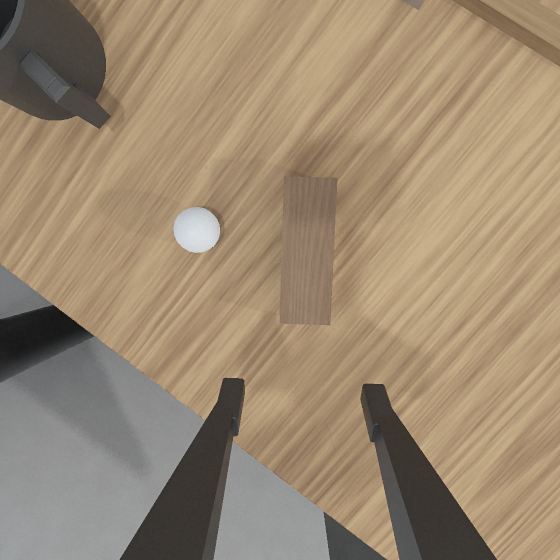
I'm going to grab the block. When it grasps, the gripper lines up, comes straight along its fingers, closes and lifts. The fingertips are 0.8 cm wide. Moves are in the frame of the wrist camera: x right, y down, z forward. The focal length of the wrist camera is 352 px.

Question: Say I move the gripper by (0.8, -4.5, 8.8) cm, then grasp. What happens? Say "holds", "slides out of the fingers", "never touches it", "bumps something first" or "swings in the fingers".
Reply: holds

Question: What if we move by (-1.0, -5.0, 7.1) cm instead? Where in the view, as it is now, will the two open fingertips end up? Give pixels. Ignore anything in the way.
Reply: (241, 281) and (322, 284)

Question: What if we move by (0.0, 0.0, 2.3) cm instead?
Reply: (249, 374) and (351, 378)

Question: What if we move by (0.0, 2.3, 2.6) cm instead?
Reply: (249, 415) and (350, 419)

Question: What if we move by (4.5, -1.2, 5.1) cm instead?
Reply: (326, 341) and (415, 345)
